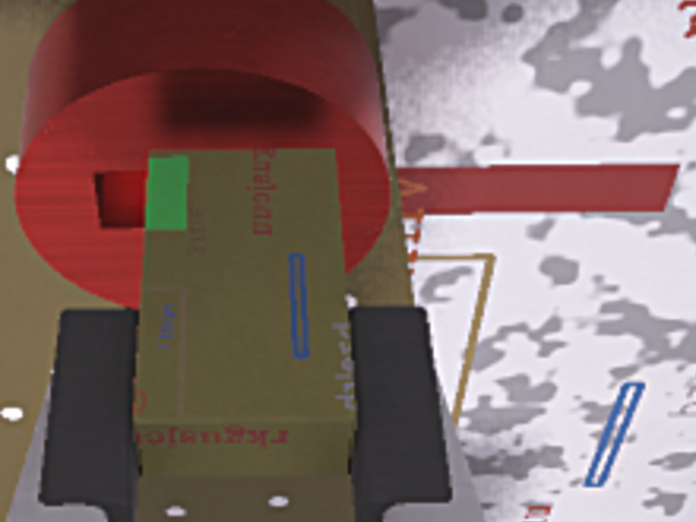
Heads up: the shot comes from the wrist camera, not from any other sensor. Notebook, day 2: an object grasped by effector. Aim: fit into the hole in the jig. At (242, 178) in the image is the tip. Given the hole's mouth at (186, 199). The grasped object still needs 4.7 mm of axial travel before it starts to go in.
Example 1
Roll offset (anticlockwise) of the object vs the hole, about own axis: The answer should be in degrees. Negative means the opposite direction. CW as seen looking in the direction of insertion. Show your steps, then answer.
Across its tip, its midline runs from (152, 178) to (333, 177)
Matched to the hole, that would run from (152, 178) to (333, 177)
So it's rolled about 0°
Answer: 0
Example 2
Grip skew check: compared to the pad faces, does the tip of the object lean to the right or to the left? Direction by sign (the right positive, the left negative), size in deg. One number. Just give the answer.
0
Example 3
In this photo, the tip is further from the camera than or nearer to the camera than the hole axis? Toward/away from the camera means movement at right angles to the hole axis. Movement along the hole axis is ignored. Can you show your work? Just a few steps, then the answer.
Tip at (242, 178), hole at (186, 199)
Gap along the axis ≈ 4.7 mm
Pushed straight in, it lands at (241, 145)
Its miss has a component of 53.5 px nearer to the camera
Scale that way ≈ 6.09 px/mm
Offset = 53.5 / 6.09 = 8.8 mm
Answer: Nearer
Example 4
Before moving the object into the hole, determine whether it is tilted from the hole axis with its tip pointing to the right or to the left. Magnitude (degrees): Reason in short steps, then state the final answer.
Tip at (242, 178)
30 mm back along its center line: (244, 401)
If it were straight, that would be at (248, 418)
The difference has a component of 4.4 px to the left
At about 10.9 px/mm, that's 4.4 / 10.9 = 0.4 mm
Its back end leans asin(0.4 / 30) = 1° that way, so its tip points to the right
Answer: 1 deg right
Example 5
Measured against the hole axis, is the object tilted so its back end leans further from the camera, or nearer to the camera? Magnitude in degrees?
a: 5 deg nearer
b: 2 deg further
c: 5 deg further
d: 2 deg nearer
a
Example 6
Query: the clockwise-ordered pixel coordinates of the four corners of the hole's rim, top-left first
(92, 171), (276, 168), (275, 225), (100, 229)
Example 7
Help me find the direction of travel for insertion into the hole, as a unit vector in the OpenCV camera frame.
[-0.01, -0.77, 0.63]
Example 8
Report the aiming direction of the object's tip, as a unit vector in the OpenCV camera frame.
[0.01, -0.72, 0.70]
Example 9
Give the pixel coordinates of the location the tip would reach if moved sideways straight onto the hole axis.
(185, 231)
